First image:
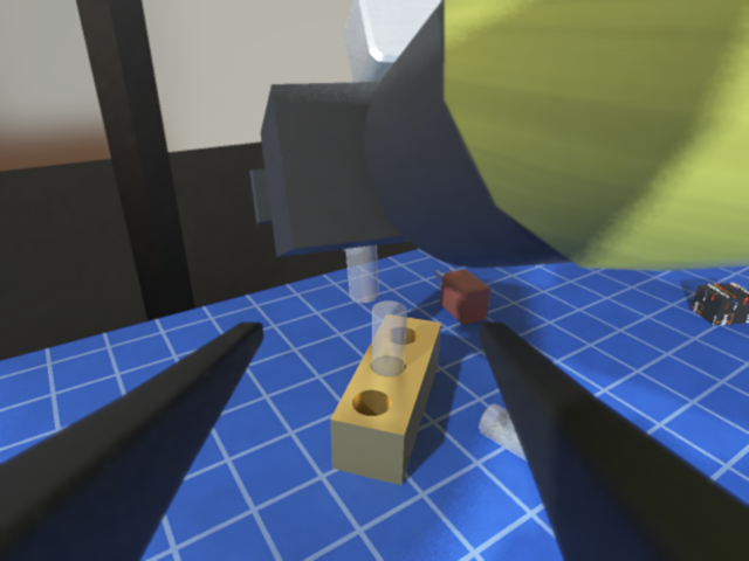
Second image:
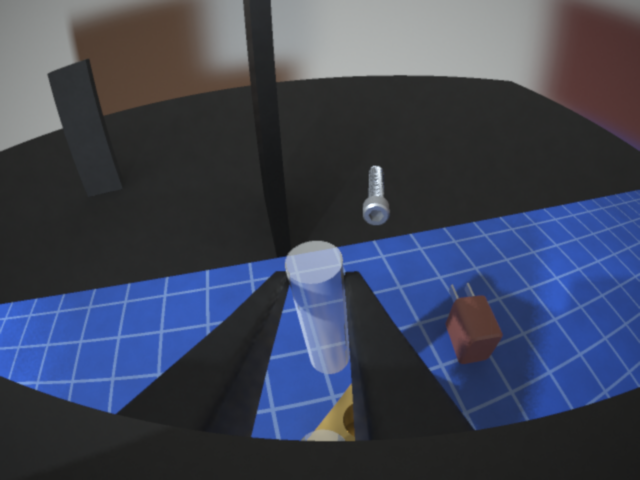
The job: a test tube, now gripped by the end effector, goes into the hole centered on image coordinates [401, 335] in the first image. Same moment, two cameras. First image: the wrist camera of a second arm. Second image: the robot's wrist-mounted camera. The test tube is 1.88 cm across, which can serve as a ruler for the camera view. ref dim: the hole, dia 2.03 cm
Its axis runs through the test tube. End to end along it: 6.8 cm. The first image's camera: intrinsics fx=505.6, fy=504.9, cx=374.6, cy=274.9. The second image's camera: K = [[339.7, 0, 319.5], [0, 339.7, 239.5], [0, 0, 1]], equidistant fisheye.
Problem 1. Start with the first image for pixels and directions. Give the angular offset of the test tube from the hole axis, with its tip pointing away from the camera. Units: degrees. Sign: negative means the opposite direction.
+5

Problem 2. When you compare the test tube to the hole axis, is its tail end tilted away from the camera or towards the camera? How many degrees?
5° towards

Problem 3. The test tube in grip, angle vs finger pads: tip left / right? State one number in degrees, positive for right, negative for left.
+4

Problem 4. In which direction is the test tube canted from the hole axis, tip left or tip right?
Right

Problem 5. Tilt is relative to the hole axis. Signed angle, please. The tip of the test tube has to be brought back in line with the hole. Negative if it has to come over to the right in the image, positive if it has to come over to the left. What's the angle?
3°

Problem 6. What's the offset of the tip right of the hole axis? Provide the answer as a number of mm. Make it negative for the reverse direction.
-24

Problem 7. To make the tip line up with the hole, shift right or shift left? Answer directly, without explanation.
Right

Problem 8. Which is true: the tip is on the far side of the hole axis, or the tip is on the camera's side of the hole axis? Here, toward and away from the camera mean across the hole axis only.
Far side
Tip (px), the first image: (364, 295)
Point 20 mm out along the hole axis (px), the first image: (402, 308)
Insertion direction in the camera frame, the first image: [-0.01, 0.89, 0.45]
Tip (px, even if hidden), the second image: (330, 357)
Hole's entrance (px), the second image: (364, 419)
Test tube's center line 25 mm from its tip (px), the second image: (325, 330)
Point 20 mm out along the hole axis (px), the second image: (367, 403)
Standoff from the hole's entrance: 18 mm
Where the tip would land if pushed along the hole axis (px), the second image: (330, 374)
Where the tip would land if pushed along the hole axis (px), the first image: (364, 319)
